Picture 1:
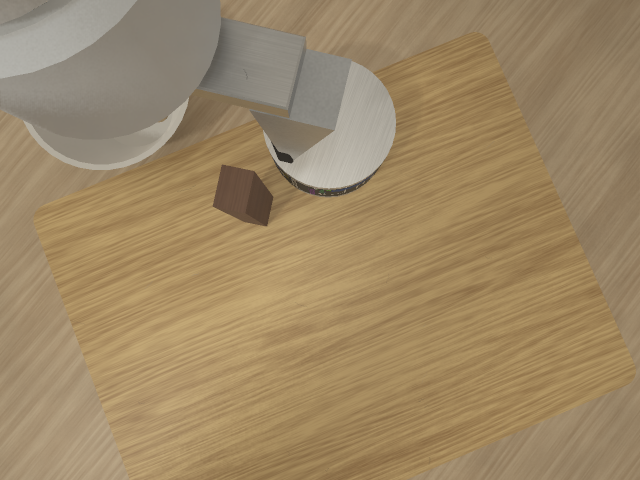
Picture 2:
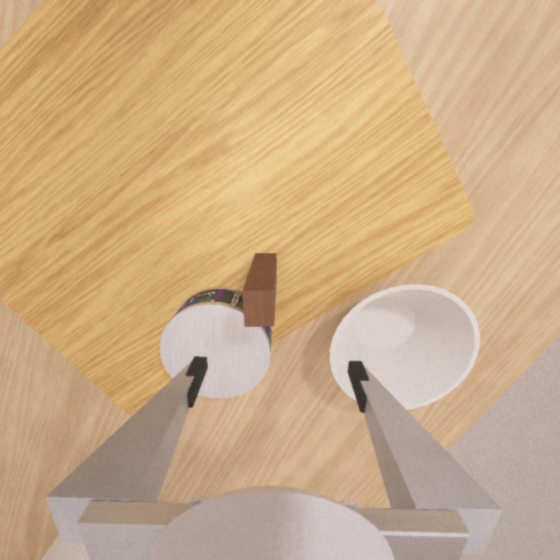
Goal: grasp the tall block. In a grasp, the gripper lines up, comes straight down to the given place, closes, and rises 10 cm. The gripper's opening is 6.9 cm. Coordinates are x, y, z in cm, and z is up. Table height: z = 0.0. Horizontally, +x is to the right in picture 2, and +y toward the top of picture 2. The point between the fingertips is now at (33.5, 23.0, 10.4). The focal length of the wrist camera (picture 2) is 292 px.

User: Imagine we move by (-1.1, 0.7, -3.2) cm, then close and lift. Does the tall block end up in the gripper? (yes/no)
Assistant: yes

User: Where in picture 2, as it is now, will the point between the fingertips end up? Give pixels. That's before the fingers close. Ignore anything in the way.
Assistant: (260, 321)
